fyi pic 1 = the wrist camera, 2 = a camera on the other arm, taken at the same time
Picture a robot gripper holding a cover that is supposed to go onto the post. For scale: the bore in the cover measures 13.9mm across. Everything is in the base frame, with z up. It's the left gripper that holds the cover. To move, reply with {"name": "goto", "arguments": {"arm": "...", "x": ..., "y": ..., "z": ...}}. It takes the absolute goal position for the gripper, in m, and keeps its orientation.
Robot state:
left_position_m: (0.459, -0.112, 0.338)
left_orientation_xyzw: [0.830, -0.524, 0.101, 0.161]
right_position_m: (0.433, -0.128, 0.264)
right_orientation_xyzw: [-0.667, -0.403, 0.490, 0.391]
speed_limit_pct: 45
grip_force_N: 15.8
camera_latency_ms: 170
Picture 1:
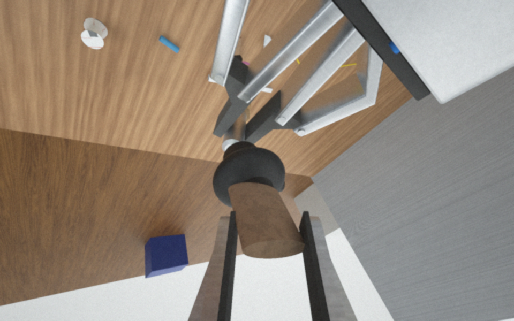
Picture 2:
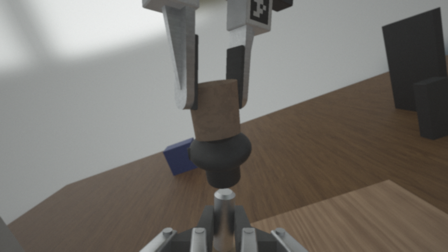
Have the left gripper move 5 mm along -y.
{"name": "goto", "arguments": {"arm": "left", "x": 0.459, "y": -0.117, "z": 0.338}}
